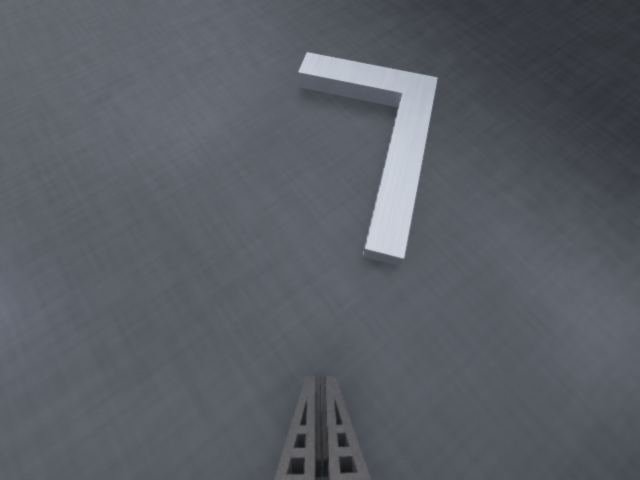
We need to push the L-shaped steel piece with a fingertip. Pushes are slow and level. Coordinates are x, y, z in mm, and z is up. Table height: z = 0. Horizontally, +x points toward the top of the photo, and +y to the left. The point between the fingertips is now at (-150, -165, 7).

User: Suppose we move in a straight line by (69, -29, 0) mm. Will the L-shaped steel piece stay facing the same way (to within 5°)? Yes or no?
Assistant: Yes

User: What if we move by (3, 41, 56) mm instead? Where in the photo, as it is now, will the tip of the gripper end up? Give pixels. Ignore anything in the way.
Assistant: (160, 377)

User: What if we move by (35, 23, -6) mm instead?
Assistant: (272, 302)

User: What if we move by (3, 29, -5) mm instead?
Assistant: (253, 376)
